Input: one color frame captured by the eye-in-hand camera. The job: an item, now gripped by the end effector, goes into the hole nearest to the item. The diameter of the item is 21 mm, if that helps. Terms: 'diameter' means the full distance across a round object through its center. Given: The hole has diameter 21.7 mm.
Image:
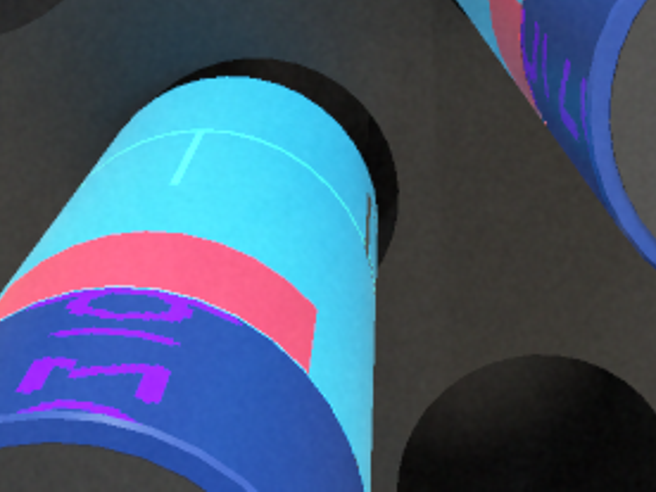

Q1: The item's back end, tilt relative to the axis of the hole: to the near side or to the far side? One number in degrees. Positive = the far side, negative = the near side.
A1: -7
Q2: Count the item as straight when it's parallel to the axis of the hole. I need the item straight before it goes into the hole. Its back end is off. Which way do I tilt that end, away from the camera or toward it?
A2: Away from the camera.
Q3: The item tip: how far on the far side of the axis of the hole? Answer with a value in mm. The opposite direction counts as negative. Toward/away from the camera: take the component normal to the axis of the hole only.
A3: 0
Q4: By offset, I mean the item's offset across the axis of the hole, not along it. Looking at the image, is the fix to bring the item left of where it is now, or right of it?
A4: The fix is to bring it right.
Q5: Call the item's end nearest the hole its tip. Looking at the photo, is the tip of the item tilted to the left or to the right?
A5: To the right.
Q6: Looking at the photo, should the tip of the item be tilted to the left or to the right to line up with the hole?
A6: To the left.
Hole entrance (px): [255, 198]
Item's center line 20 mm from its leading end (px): [207, 297]
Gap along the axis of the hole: 3 mm
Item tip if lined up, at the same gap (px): [257, 212]
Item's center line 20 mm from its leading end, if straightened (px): [247, 329]
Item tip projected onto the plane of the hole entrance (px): [232, 204]
